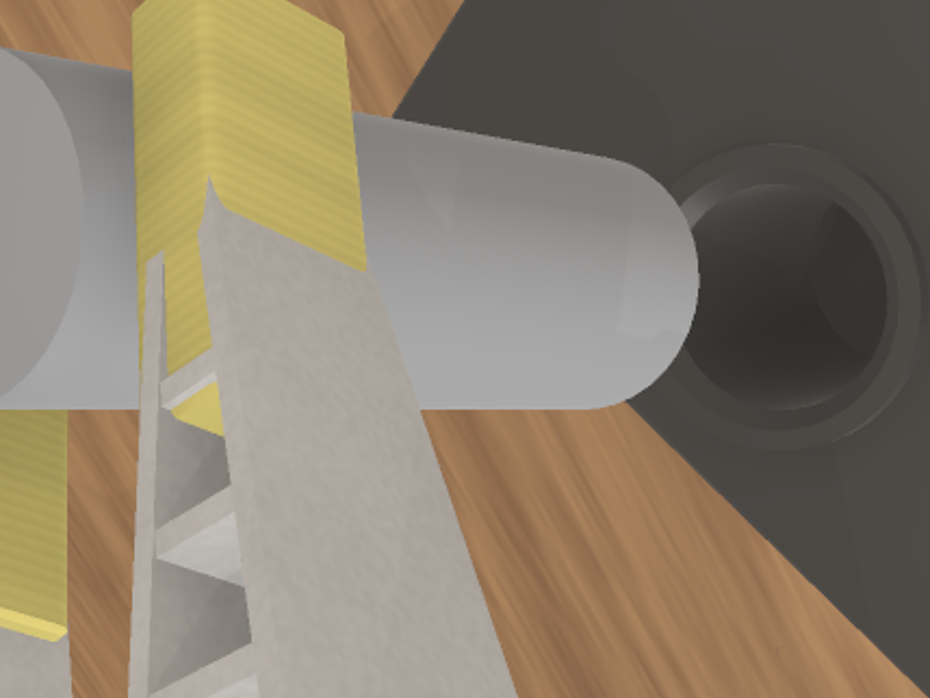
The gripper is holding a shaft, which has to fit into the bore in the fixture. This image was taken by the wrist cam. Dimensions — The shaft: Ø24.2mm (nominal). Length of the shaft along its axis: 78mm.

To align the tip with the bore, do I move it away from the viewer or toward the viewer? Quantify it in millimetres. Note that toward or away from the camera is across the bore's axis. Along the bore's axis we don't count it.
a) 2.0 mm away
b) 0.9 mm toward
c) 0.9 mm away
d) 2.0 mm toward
b
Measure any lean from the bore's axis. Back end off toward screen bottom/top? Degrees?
Toward screen top, 8°
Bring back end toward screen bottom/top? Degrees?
Toward screen bottom, 8°
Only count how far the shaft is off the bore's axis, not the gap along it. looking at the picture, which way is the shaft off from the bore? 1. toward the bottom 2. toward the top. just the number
2
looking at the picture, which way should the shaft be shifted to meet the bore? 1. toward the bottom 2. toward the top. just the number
1
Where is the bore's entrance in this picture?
(767, 299)
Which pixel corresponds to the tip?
(583, 283)
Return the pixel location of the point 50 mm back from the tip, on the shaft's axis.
(239, 252)
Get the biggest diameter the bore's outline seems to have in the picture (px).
228 px
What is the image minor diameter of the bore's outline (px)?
213 px
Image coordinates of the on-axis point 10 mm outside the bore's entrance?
(724, 309)
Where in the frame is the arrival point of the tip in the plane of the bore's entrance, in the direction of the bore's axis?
(749, 251)
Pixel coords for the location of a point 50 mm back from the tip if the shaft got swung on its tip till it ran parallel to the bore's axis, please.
(247, 347)
